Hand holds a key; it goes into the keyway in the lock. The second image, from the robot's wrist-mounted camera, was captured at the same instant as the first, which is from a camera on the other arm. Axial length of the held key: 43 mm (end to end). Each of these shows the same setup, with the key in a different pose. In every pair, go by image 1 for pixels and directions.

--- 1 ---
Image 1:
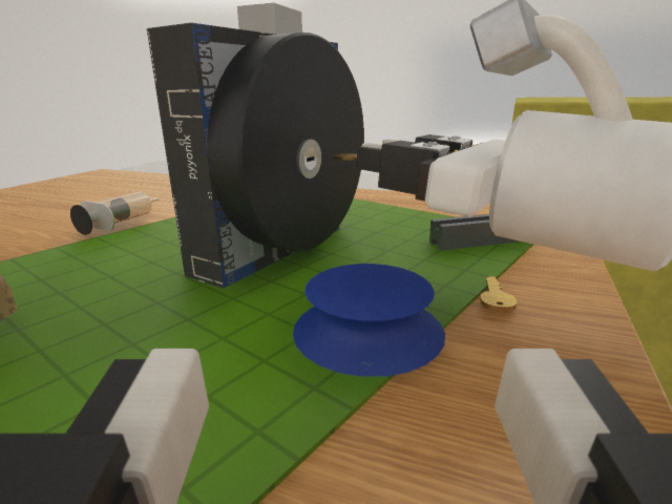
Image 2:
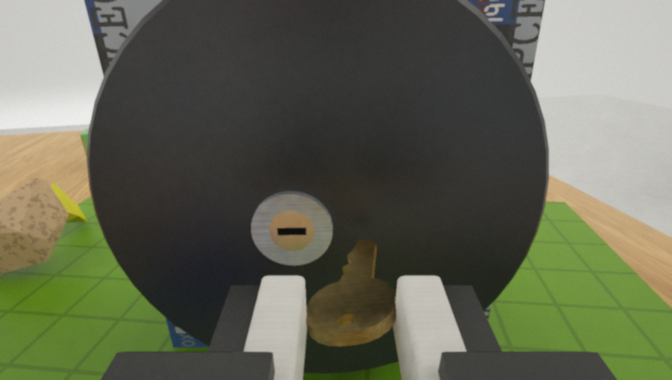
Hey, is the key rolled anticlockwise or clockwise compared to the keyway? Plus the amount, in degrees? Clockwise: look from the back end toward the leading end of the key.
11.8 degrees anticlockwise

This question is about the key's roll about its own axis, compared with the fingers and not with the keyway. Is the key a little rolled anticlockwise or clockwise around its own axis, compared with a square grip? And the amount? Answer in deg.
12.7 degrees anticlockwise

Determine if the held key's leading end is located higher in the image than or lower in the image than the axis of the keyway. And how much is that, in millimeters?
2.7 mm higher
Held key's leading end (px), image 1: [334, 157]
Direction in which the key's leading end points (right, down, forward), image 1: [-0.76, -0.14, 0.64]

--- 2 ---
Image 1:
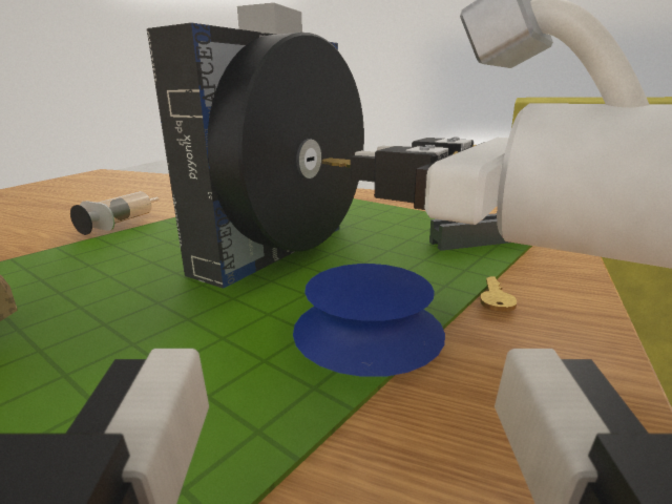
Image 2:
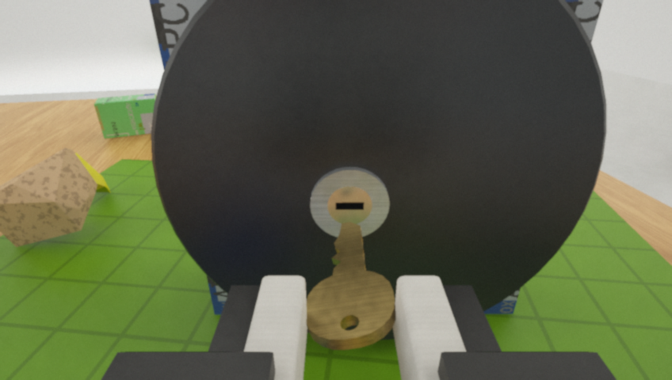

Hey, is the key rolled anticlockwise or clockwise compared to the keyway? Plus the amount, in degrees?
12.1 degrees anticlockwise

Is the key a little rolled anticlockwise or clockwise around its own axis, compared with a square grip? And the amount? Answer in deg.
12.4 degrees anticlockwise

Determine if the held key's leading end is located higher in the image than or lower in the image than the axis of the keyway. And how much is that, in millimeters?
0.8 mm lower
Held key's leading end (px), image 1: [322, 161]
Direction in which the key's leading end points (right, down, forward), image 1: [-0.85, -0.18, 0.50]

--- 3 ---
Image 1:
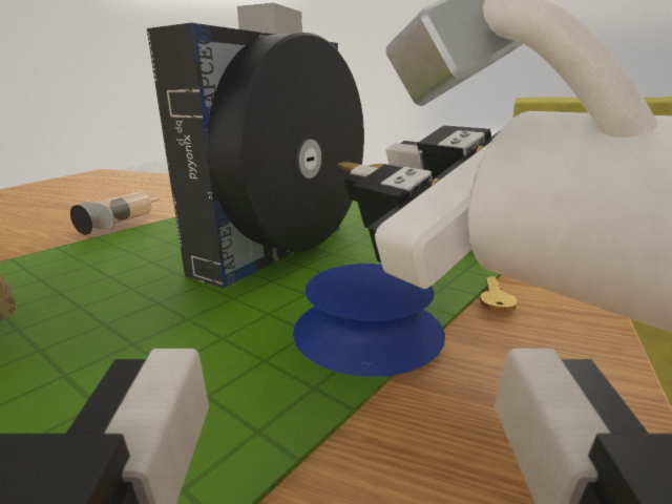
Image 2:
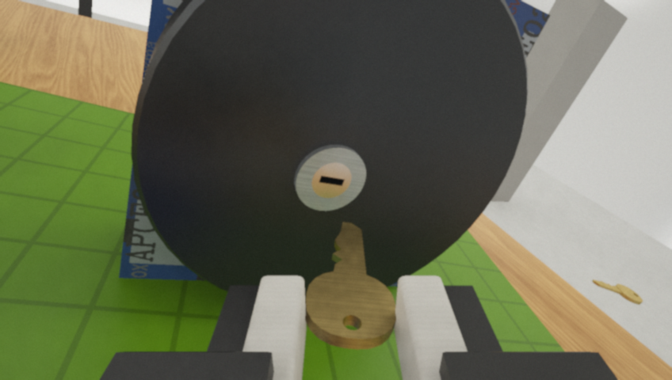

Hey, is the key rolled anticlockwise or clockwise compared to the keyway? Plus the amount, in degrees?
11.9 degrees anticlockwise

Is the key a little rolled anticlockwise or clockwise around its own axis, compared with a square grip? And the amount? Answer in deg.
7.7 degrees clockwise

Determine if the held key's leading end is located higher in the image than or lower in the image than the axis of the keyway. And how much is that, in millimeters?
2.1 mm lower
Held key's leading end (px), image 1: [339, 164]
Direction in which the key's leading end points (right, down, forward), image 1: [-0.63, -0.27, 0.73]
